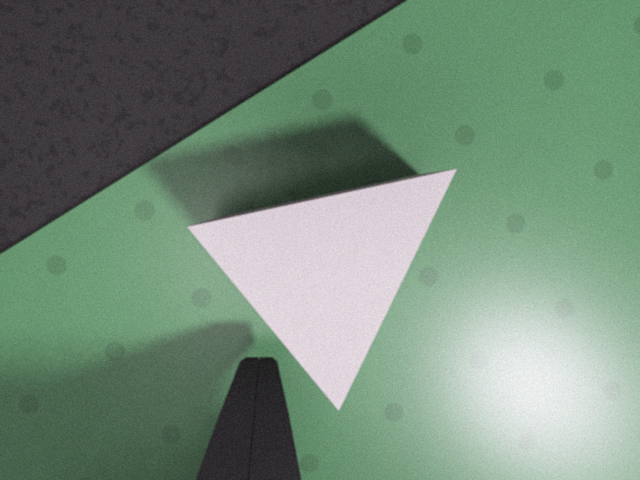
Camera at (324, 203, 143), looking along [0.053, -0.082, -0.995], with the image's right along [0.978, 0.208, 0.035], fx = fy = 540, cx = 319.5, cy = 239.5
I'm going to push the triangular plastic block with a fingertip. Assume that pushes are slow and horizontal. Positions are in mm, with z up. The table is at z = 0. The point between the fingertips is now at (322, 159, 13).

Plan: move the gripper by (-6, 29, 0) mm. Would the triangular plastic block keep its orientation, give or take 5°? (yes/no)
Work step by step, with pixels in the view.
The push goes from (259, 362) to (259, 244).
In the view, it goes mostly up.
The center of mass is at (324, 259).
The push's line passes left of the center of mass.
Pushing up, left of the center of mass, turns it clockwise.
Answer: no

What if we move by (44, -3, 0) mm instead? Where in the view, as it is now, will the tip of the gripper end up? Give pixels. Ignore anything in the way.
(428, 406)
